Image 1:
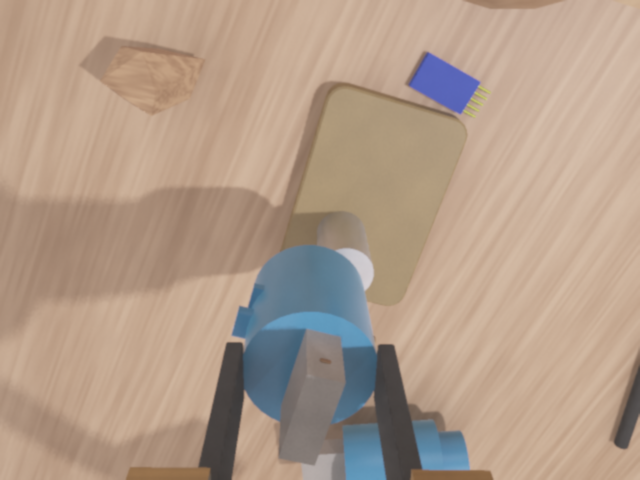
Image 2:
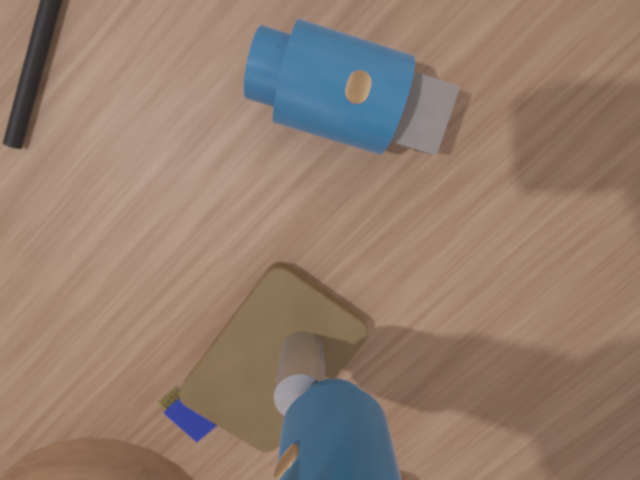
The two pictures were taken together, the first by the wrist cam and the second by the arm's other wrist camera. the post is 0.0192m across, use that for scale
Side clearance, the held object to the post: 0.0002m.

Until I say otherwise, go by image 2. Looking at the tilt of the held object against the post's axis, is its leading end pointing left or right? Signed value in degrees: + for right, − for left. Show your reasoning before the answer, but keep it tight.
Leading end at (333, 408)
30 mm back along its center line: (337, 473)
If it were straight, that would be at (338, 472)
The difference has a component of 1.4 px left
At about 3.37 px/mm, that's 1.4 / 3.37 = 0.4 mm
Its back end leans asin(0.4 / 30) = 1° that way, so its leading end points right
Answer: +1
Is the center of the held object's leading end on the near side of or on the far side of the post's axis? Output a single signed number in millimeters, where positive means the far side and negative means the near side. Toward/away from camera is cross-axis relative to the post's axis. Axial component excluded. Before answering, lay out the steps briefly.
Image 2: leading end at (333, 408), post at (299, 397)
Image 1: leading end at (308, 279), post at (345, 273)
Let g be the gap along the axis, d the offset away from image 2's camera, and s the offset to the right in image 2
s ≈ 12.4 mm
In image 2 it looks 3.2 mm out along the axis: 0.56 g + 0.82 d - 0.06 s = 3.2
In image 1 it looks 0.3 mm out along the axis: 0.46 g - 0.86 d + 0.21 s = 0.3
Solving: g = 1.7 mm, d = 3.6 mm
Answer: +3.6
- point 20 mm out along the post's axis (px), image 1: (349, 302)
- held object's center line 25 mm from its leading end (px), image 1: (309, 316)
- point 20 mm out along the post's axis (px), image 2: (297, 435)
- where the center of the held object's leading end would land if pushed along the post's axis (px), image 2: (333, 405)
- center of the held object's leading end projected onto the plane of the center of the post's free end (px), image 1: (308, 276)
